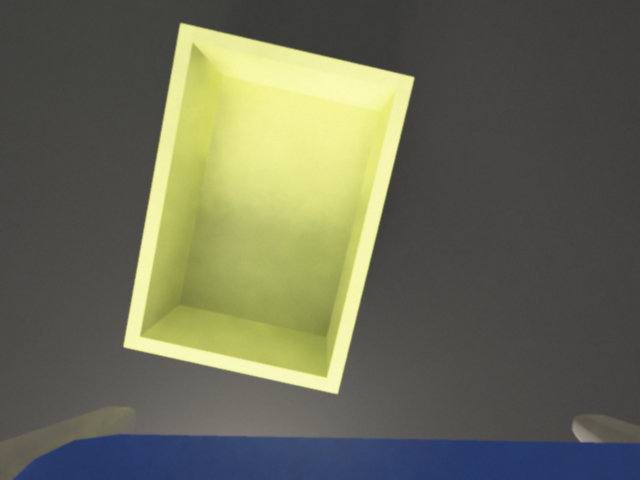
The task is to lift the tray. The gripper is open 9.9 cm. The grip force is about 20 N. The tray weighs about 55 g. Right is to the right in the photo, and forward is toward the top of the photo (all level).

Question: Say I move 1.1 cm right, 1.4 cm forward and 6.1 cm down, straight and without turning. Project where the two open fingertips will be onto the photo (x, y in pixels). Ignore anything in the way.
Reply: (238, 291) and (510, 294)

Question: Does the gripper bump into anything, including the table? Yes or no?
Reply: Yes

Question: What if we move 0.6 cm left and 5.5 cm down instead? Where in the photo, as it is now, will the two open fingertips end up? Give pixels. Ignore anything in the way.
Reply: (186, 335) and (466, 339)
